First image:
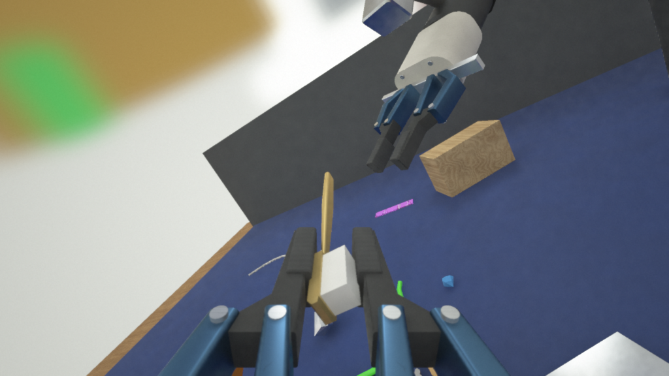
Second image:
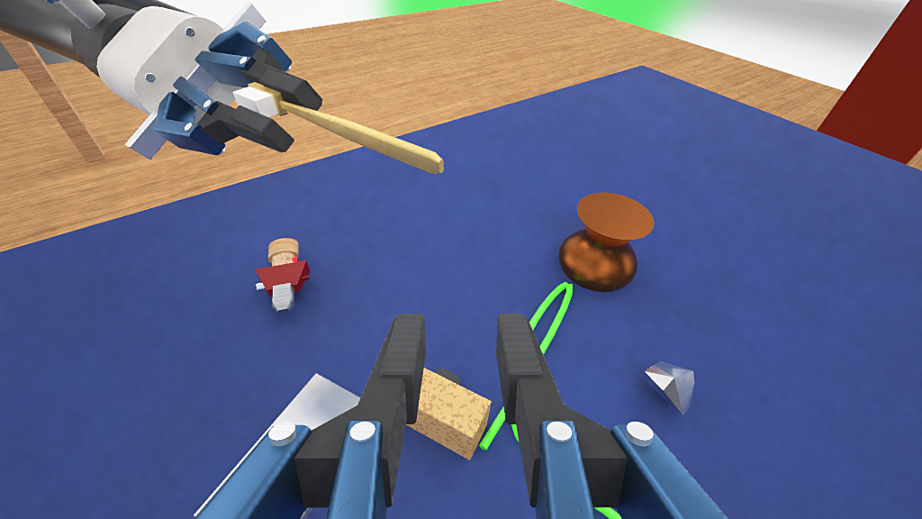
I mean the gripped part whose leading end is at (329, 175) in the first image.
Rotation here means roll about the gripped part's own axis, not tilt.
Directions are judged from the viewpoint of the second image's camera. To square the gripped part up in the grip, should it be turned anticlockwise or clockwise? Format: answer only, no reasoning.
Anticlockwise
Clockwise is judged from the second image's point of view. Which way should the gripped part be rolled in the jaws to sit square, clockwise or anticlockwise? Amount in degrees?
29 degrees anticlockwise
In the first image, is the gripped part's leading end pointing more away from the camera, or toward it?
Away
